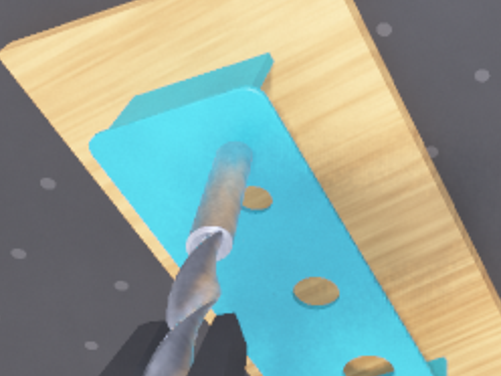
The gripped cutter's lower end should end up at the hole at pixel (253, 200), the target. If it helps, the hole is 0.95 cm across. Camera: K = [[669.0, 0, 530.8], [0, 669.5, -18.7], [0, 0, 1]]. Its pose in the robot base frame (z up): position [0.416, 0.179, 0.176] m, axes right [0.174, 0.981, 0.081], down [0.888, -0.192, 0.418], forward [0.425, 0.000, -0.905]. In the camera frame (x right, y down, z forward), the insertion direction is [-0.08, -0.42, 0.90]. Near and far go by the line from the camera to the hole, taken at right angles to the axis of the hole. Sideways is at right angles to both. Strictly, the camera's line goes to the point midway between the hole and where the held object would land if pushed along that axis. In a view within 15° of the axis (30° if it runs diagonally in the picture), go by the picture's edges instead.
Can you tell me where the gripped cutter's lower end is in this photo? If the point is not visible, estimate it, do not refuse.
(234, 154)
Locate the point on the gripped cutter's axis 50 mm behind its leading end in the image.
(195, 296)
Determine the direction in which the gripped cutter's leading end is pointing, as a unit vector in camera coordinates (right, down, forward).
[-0.27, -0.27, 0.93]
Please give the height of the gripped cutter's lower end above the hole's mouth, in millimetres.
3.2 mm
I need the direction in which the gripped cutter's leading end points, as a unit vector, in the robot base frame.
[0.11, -0.21, -0.97]
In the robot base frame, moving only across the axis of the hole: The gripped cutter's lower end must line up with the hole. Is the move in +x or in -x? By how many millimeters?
+x, 17.5 mm
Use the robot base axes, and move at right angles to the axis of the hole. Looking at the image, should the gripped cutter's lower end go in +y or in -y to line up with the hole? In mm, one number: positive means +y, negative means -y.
-2.4
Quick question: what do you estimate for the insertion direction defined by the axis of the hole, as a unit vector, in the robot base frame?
[0.00, 0.00, -1.00]
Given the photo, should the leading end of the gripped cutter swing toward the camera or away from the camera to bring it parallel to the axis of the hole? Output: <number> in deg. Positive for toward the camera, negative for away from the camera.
13
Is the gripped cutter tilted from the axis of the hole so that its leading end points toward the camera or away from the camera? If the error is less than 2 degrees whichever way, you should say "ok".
away
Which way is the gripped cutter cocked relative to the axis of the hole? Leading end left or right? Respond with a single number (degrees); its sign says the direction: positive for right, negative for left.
-6
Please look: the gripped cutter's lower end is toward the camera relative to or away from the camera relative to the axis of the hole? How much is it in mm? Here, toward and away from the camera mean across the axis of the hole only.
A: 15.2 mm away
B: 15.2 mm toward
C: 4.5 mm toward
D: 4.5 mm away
B
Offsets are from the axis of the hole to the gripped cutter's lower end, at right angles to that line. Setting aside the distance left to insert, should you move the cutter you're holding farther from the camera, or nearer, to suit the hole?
Farther
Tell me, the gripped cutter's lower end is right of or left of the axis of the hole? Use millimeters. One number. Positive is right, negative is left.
-8.8
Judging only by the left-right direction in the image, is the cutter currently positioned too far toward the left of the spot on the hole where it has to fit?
Yes
